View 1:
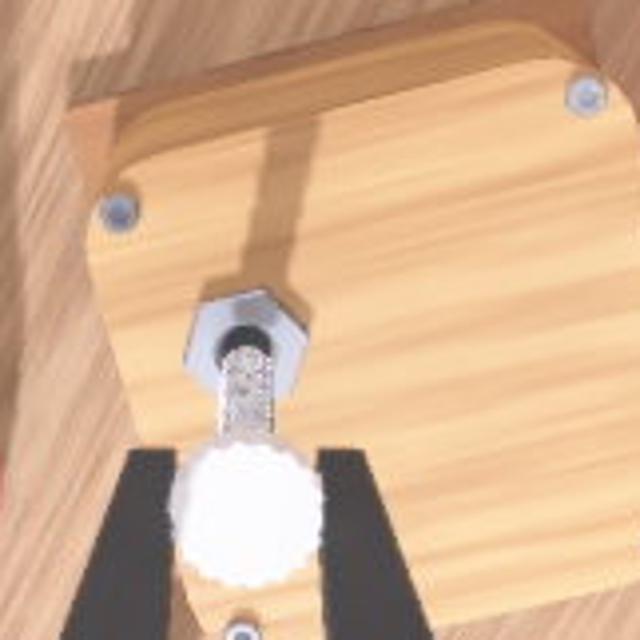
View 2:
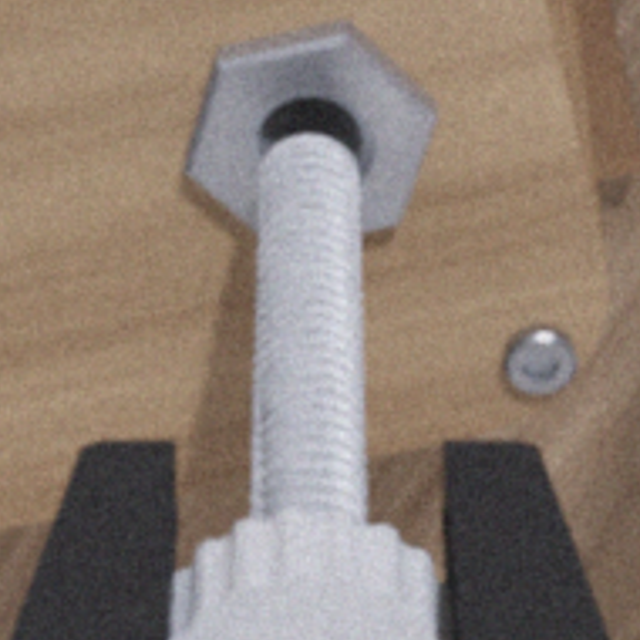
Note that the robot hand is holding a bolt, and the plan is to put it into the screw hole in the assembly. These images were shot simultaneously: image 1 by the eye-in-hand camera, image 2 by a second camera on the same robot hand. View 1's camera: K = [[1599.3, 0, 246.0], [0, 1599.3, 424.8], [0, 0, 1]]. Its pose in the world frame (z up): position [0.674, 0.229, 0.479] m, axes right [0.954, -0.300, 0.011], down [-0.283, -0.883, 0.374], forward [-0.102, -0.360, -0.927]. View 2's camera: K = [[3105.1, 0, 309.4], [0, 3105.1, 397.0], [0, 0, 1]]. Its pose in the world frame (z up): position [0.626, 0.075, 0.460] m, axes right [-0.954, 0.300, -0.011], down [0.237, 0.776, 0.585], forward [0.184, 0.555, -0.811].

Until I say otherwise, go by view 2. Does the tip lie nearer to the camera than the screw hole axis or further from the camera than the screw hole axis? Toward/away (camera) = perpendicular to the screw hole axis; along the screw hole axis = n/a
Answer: nearer
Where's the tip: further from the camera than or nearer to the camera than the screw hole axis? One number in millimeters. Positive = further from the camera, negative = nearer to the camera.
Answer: -1
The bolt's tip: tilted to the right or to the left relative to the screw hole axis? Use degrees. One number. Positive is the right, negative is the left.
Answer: -1
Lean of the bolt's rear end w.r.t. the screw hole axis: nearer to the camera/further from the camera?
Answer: further
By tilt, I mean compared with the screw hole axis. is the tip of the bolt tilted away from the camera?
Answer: no
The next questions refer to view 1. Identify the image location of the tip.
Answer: (246, 369)
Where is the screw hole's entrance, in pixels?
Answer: (246, 351)
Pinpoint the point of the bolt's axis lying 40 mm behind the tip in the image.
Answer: (246, 499)
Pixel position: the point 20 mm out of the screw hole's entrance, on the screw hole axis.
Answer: (248, 412)
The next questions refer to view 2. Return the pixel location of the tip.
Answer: (309, 173)
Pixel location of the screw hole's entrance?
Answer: (309, 148)
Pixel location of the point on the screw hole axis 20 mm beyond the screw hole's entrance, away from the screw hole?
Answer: (305, 336)
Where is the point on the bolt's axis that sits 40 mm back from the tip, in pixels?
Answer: (308, 627)
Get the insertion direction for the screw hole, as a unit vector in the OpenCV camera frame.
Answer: [0.01, -0.58, 0.81]
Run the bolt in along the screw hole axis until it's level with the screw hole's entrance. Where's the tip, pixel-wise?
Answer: (309, 137)
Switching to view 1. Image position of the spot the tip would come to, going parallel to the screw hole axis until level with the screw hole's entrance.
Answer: (246, 357)
